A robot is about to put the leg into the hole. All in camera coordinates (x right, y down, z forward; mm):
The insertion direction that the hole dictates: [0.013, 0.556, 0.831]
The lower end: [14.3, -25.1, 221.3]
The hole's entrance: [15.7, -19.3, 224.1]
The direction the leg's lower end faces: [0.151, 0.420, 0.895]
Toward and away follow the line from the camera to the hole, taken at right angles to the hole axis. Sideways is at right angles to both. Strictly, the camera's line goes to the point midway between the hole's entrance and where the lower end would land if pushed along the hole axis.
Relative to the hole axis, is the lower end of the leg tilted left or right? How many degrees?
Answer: 7° right

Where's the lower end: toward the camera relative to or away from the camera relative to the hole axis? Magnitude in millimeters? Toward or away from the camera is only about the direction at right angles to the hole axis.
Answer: 3.1 mm away

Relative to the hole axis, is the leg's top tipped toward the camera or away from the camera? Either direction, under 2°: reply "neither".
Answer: toward

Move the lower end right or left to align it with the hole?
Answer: right
